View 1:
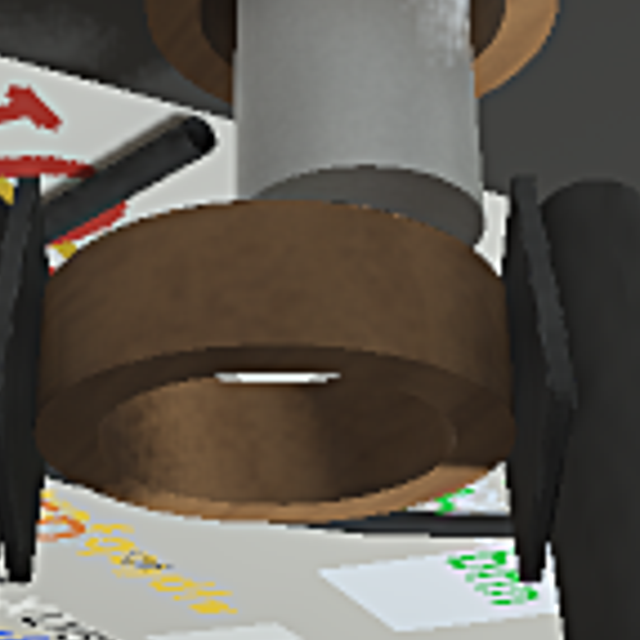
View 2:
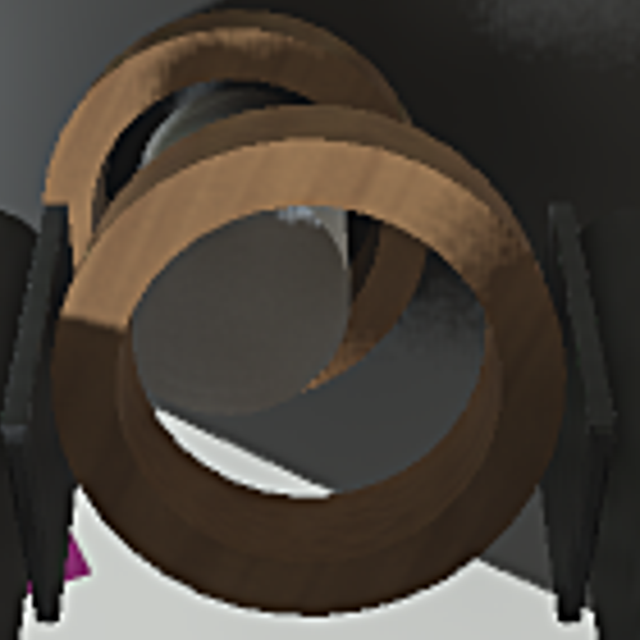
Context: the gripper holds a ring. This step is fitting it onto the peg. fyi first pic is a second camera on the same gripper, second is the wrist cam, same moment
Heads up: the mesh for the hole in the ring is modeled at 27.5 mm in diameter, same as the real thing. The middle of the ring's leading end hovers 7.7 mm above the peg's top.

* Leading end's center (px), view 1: [275, 313]
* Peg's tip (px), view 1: [359, 230]
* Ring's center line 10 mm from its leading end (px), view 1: [275, 428]
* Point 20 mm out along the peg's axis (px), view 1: [366, 457]
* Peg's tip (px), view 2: [223, 298]
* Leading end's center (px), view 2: [308, 335]
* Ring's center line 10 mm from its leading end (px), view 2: [308, 384]
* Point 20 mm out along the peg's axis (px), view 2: [209, 391]
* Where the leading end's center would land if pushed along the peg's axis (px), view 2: [308, 302]
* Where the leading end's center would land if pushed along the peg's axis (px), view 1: [274, 228]

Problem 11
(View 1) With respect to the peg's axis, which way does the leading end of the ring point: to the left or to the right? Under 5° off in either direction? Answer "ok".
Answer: ok

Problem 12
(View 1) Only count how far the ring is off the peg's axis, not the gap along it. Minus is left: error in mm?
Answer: -7 mm

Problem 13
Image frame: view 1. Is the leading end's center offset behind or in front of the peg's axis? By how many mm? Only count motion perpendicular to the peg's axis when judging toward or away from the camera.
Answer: In front, 1 mm
